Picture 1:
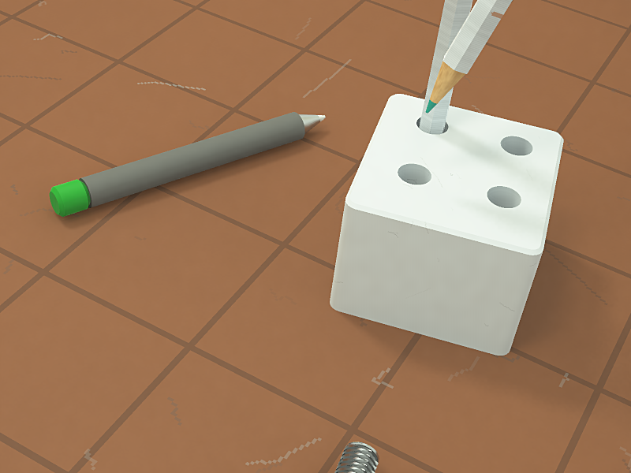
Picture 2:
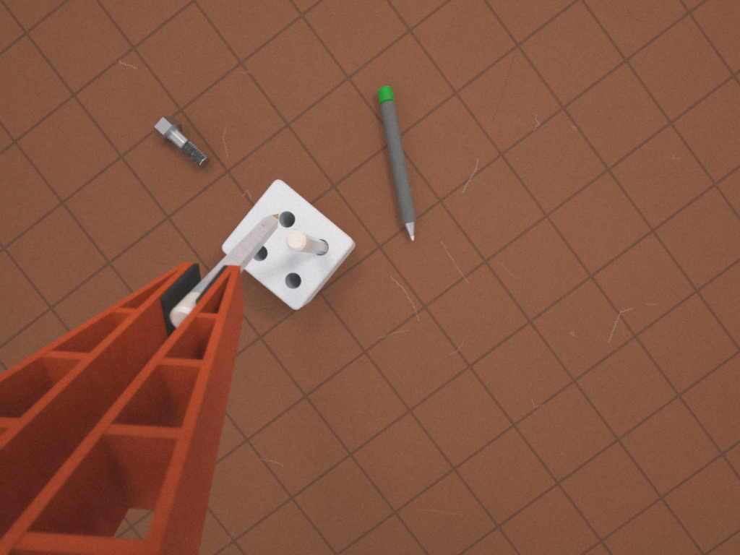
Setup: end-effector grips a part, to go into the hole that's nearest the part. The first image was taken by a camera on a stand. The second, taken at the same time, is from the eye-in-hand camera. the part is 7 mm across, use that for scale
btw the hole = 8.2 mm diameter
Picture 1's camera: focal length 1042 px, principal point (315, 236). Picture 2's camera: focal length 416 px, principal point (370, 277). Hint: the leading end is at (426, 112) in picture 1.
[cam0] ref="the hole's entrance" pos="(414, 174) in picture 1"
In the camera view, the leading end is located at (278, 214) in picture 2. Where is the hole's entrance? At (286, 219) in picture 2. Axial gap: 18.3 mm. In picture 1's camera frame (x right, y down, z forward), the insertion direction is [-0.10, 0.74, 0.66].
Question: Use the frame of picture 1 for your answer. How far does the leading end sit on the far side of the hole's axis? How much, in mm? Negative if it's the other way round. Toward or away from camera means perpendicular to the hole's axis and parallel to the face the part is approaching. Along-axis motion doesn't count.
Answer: -0.5
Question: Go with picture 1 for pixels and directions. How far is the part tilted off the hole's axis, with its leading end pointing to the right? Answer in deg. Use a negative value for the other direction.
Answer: -18
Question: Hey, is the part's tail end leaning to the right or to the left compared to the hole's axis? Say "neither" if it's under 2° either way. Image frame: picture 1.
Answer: Right
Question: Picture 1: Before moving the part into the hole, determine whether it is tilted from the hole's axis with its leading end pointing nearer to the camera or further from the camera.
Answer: Nearer
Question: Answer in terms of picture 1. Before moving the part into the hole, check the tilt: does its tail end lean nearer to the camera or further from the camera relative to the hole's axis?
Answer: Further
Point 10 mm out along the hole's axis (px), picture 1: (421, 140)
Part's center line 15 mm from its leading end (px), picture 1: (460, 57)
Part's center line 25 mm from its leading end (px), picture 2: (263, 230)
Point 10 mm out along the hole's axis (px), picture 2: (282, 217)
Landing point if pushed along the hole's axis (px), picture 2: (286, 218)
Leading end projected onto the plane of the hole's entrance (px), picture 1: (413, 175)
